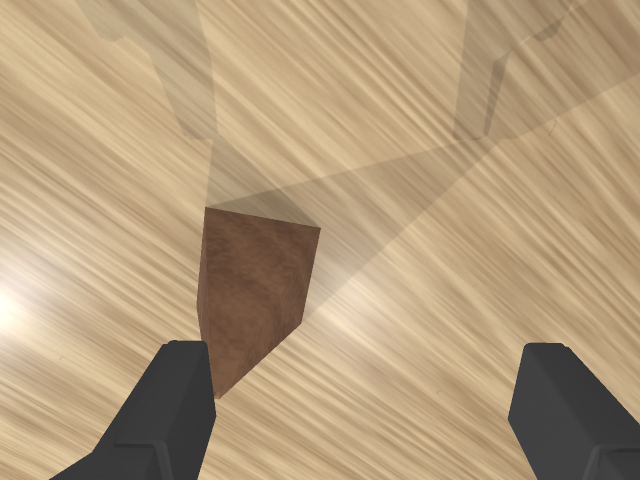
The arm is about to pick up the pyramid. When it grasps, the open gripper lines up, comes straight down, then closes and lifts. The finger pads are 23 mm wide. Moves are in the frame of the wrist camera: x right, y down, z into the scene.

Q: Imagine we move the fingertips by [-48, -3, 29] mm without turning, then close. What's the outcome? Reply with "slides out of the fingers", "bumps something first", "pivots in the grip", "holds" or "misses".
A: holds

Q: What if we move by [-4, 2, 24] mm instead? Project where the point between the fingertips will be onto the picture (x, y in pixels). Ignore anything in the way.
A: [343, 362]

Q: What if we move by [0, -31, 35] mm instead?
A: [352, 258]
